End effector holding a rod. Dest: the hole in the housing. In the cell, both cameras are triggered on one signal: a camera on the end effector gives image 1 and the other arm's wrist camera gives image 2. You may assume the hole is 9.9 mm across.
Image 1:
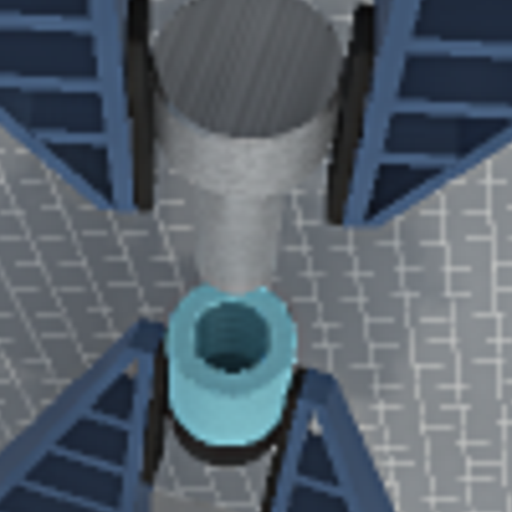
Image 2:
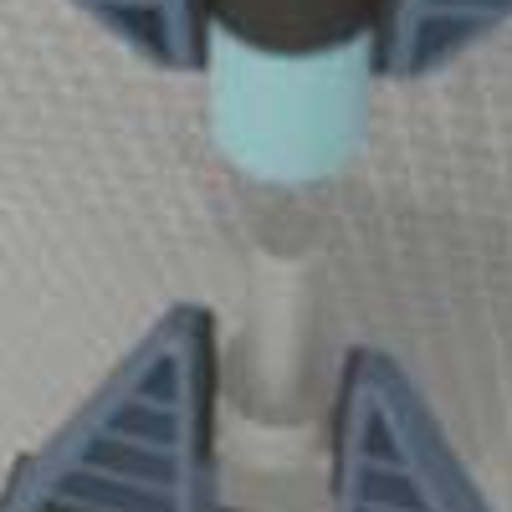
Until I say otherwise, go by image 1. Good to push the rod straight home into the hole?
No. Shift the rod 0.1 cm towards the camera. Then push it straight in.
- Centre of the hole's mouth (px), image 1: [231, 335]
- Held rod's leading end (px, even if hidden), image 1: [235, 259]
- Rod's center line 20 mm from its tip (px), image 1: [241, 176]
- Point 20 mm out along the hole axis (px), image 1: [236, 268]
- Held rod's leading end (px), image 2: [285, 232]
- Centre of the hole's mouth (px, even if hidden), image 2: [287, 124]
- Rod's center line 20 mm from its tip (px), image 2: [282, 326]
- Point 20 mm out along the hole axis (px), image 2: [283, 235]
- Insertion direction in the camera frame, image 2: [0.00, -0.70, -0.72]
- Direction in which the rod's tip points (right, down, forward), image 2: [0.00, -0.70, -0.72]
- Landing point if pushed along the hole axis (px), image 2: [290, 118]
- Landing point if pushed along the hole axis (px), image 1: [231, 329]
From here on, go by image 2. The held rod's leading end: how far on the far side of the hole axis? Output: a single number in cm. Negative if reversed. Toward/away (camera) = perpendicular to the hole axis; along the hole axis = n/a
0.1
